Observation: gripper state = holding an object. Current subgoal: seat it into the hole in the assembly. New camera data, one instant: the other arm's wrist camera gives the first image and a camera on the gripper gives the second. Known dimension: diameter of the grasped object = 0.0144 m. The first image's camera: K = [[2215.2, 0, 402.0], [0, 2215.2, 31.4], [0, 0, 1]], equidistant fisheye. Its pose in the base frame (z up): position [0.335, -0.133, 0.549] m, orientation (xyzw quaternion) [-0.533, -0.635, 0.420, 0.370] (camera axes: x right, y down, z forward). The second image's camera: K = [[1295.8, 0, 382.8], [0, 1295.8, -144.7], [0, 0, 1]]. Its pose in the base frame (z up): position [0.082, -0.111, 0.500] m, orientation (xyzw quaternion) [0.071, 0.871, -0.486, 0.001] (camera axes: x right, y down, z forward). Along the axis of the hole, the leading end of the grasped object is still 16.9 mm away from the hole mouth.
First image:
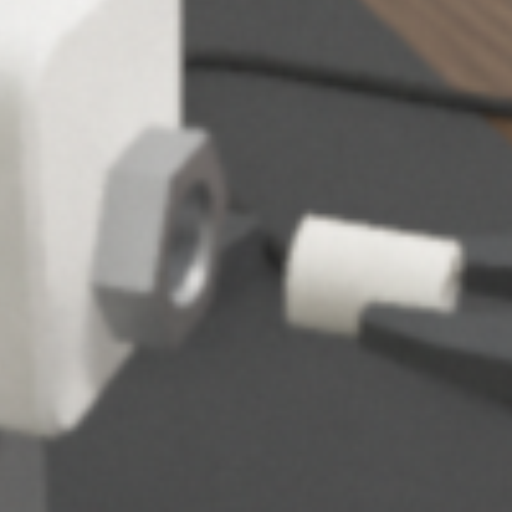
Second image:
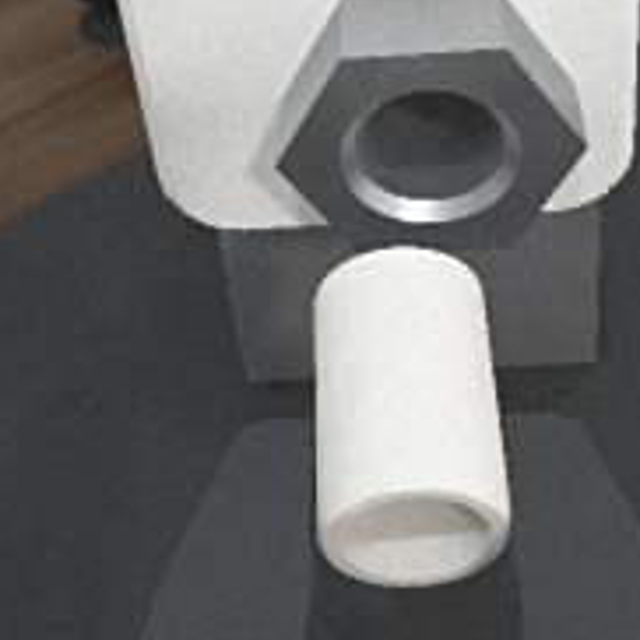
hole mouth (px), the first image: (191, 242)
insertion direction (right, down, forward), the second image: [-0.01, -0.53, 0.85]
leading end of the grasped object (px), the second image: (399, 302)

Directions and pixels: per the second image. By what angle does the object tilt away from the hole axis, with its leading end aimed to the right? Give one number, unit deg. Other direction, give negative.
-2

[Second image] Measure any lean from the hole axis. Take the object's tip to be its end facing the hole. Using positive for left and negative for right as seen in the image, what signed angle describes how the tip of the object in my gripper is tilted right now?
2°
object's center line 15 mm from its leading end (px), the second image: (410, 470)
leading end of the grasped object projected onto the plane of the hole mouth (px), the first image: (182, 252)
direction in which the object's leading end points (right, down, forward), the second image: [-0.05, -0.57, 0.82]

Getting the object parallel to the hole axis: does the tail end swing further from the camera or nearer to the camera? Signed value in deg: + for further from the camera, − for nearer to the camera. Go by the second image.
-3

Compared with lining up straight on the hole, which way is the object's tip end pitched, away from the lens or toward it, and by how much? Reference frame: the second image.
Toward the lens, 3°
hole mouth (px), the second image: (430, 158)
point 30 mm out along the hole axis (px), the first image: (402, 274)
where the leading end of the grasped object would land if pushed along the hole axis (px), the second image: (394, 159)
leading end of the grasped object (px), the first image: (300, 271)
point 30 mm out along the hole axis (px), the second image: (448, 440)
